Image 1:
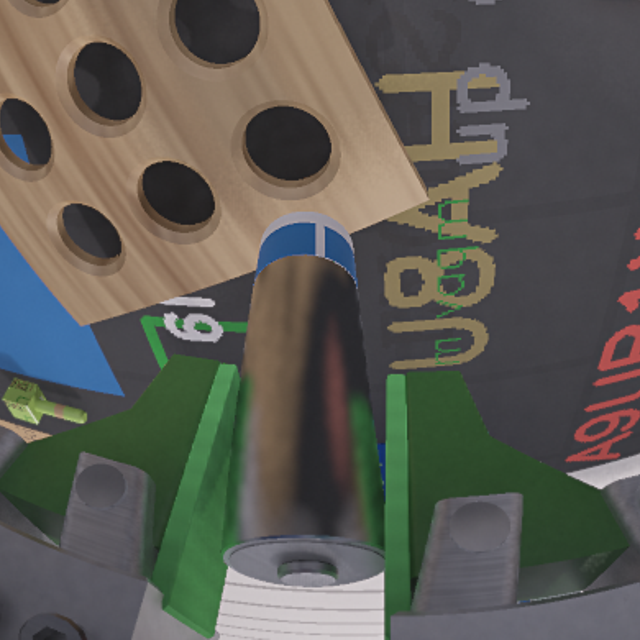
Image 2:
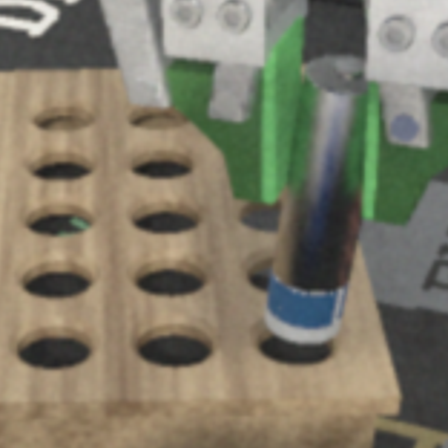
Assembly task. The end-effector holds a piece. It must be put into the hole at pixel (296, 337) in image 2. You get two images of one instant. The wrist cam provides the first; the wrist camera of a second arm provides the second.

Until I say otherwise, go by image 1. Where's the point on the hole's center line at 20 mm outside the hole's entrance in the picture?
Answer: [265, 218]

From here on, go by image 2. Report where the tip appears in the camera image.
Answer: [301, 321]

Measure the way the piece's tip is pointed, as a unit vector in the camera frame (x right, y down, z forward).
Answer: [-0.04, 0.74, 0.67]

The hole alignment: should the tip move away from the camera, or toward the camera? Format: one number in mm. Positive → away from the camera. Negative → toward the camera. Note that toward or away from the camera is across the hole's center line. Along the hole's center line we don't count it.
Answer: 12

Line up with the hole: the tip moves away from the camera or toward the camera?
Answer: away

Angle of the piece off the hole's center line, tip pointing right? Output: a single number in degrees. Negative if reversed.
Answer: -4

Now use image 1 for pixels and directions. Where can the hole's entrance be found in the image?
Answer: [285, 152]

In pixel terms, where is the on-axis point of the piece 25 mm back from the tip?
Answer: [304, 368]

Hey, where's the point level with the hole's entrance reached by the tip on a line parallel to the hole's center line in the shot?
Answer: [312, 207]

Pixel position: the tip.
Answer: [306, 248]

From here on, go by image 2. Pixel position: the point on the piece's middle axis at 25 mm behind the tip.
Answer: [323, 206]

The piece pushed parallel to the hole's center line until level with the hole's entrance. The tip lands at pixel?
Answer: [296, 372]

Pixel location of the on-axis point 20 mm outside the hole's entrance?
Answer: [304, 252]
